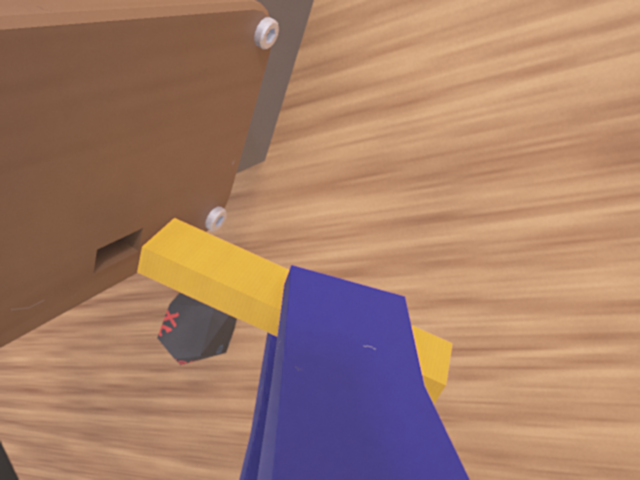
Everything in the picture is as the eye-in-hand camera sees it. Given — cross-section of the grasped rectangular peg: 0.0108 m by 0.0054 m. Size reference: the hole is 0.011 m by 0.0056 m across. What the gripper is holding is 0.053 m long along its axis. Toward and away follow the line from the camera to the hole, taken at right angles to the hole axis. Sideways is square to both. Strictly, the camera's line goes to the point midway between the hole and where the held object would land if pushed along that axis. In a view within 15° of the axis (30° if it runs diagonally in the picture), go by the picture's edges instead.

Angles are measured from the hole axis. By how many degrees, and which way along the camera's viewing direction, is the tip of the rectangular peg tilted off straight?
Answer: 10° toward the camera
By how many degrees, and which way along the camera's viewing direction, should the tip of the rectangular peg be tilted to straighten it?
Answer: 10° away from the camera
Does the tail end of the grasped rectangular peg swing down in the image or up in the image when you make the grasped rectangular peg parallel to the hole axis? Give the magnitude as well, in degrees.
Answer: down, 9°
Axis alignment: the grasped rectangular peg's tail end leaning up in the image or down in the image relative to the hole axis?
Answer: up
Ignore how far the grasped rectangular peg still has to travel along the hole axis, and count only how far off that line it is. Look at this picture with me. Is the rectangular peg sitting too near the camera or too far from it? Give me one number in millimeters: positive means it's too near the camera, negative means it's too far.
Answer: +5 mm
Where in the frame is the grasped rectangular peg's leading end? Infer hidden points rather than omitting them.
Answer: (156, 244)
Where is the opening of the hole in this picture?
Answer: (118, 250)
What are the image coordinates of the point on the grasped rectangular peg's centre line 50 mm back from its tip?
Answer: (426, 367)
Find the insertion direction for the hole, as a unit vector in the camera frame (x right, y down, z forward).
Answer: [-0.82, -0.50, 0.26]
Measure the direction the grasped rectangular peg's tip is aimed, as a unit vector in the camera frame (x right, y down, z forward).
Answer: [-0.91, -0.41, 0.07]
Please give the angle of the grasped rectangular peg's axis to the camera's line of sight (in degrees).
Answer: 72°
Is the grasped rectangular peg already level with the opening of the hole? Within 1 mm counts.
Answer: no
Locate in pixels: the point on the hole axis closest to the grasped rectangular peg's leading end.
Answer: (151, 273)
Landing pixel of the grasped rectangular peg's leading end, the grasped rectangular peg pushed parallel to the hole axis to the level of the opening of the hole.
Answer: (122, 221)
